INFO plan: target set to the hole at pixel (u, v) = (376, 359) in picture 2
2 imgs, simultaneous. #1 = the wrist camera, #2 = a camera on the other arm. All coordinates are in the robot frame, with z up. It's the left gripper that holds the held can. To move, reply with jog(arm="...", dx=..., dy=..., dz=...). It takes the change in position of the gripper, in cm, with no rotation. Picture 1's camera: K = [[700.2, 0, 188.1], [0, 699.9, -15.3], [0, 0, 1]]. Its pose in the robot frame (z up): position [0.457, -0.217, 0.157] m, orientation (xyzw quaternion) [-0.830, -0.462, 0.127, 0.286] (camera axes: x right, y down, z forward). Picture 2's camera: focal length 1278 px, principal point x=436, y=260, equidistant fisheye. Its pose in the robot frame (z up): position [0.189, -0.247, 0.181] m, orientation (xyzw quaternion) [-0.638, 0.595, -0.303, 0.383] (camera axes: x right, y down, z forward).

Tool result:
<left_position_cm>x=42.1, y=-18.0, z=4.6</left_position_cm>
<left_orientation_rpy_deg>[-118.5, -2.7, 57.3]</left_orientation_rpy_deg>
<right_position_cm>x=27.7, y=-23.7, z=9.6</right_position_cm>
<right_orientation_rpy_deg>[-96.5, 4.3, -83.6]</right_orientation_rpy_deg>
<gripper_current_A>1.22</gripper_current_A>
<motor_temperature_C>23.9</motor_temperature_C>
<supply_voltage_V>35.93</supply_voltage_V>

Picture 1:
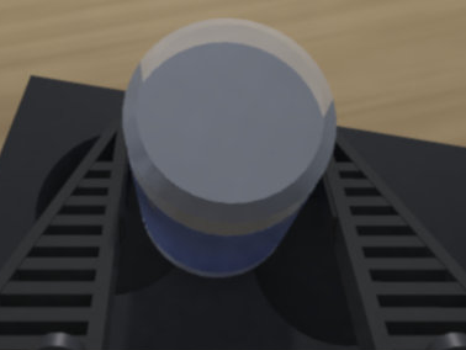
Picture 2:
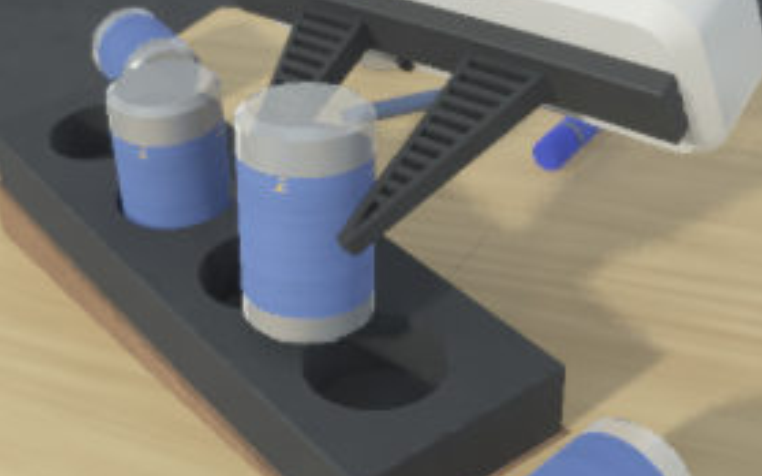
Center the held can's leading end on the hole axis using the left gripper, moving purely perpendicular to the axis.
jog(arm="left", dx=-1.1, dy=-1.7, dz=-0.2)
